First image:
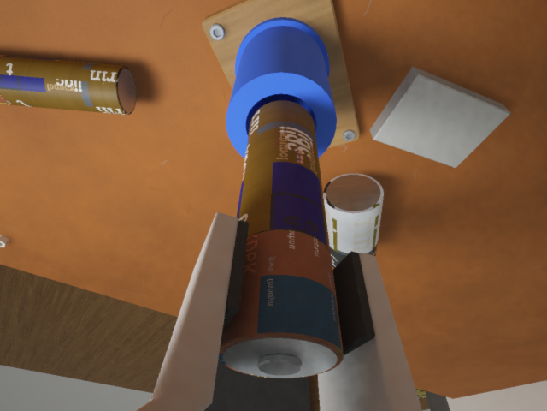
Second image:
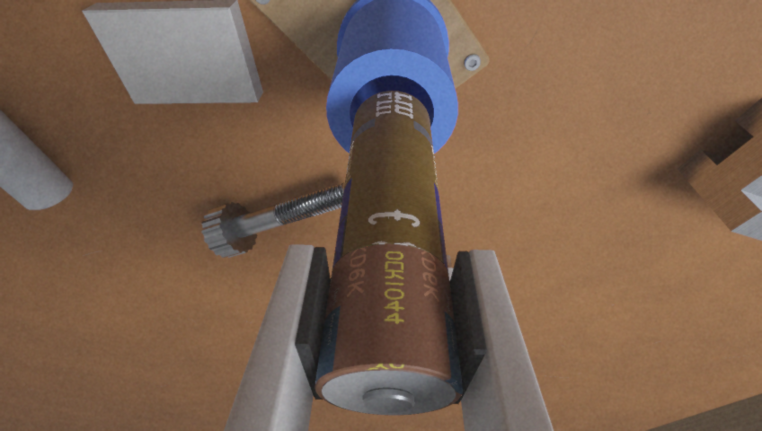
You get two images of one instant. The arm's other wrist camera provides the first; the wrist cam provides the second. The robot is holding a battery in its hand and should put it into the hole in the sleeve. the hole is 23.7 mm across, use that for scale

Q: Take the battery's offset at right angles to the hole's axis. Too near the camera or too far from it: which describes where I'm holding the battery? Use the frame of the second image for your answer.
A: Too far from it.

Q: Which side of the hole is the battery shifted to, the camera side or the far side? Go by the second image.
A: The far side, 1 mm.

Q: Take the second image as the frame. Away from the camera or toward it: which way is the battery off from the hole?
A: away
